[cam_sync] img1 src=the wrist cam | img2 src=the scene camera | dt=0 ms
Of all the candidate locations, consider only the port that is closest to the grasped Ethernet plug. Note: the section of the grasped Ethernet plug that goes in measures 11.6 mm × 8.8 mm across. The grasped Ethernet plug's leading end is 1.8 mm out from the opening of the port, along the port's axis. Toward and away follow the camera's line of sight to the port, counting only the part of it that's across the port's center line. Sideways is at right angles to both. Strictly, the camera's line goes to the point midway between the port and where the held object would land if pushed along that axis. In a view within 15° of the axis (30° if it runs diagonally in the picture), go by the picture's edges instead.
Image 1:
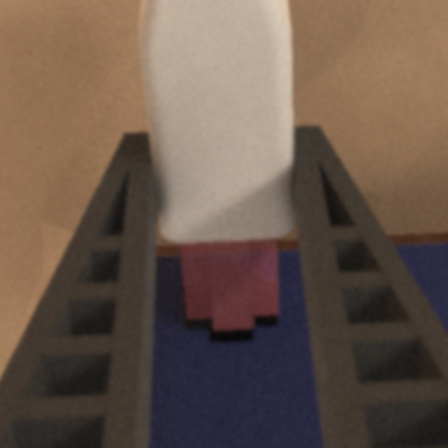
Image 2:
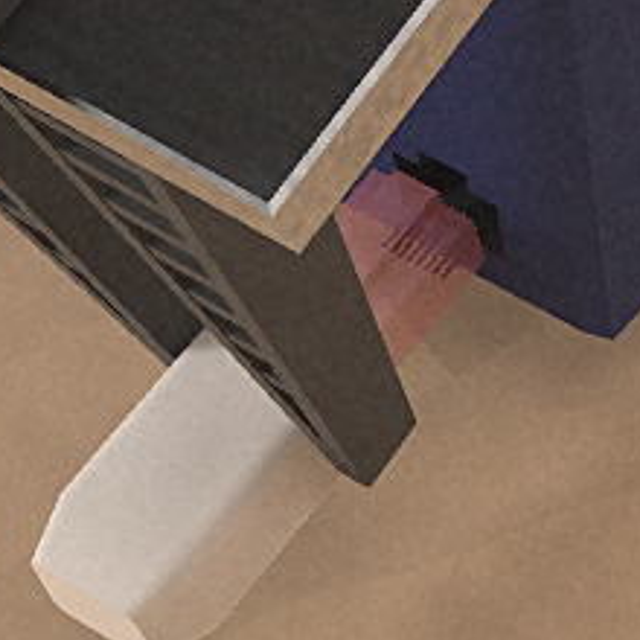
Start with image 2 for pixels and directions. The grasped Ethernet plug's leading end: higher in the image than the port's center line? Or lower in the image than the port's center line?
Higher

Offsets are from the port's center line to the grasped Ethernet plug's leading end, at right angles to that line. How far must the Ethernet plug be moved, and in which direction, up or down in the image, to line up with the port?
0.7 mm down

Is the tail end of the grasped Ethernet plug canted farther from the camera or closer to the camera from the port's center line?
Farther

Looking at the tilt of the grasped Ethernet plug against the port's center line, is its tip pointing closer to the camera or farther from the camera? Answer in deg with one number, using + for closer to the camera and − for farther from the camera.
7

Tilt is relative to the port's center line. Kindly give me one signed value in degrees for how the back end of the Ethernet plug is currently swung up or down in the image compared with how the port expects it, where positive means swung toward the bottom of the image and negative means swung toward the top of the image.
+5°

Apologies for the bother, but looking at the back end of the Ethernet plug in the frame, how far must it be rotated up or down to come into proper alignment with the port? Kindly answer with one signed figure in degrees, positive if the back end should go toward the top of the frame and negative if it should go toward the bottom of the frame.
+5°
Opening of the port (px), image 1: [229, 305]
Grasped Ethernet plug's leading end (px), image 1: [232, 300]
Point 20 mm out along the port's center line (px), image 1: [223, 202]
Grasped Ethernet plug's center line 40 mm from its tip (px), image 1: [214, 27]
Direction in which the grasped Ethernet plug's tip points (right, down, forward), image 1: [0.02, 0.72, 0.69]
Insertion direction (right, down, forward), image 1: [0.01, 0.61, 0.79]
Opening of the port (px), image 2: [448, 204]
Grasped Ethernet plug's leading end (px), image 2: [431, 211]
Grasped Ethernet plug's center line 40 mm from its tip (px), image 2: [148, 549]
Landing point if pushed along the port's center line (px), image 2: [444, 199]
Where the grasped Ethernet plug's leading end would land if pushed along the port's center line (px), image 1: [233, 308]

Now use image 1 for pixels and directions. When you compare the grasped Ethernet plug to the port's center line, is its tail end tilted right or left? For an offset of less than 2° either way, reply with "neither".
neither
